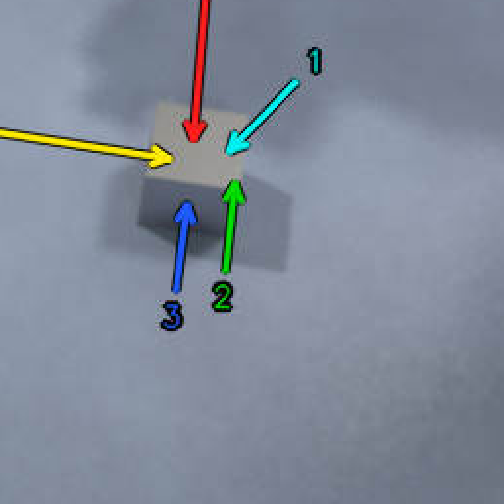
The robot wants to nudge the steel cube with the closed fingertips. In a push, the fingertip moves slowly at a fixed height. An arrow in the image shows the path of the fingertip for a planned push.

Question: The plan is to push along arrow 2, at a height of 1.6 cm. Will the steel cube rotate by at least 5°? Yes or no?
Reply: Yes
